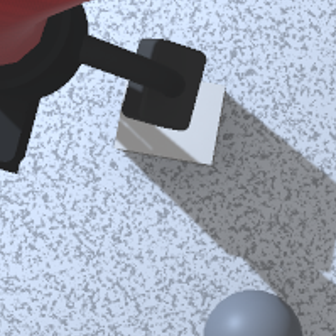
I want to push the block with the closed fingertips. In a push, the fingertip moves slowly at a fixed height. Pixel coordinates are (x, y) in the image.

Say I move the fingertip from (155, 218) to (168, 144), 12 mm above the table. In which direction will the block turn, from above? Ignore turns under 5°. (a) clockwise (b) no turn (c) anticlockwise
b
